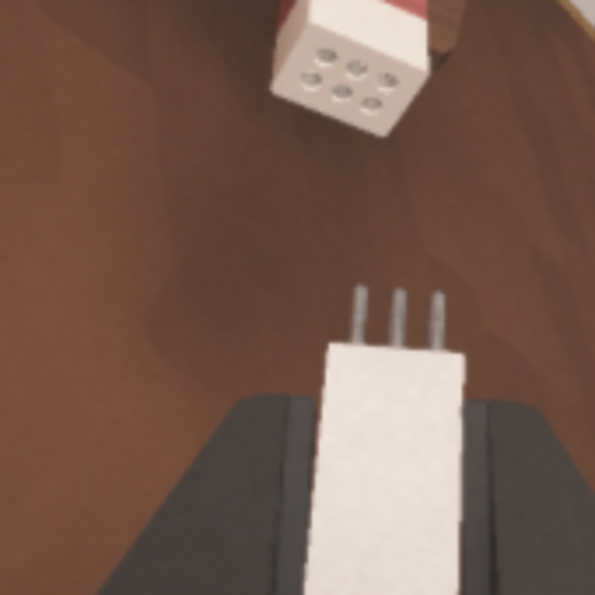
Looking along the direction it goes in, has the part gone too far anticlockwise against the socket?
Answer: Yes

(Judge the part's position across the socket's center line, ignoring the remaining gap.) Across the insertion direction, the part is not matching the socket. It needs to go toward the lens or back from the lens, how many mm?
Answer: Toward the lens, 2.1 mm.

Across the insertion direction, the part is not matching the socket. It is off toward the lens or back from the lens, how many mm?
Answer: Back from the lens, 2.1 mm.

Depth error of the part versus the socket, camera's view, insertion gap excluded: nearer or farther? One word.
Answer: farther

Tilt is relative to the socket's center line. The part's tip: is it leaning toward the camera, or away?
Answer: toward

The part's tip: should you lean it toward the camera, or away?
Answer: away

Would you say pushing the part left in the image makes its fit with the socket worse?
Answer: No

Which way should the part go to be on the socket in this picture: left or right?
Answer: left

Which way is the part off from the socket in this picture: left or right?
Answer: right

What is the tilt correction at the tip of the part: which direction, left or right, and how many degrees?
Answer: Left, 2°
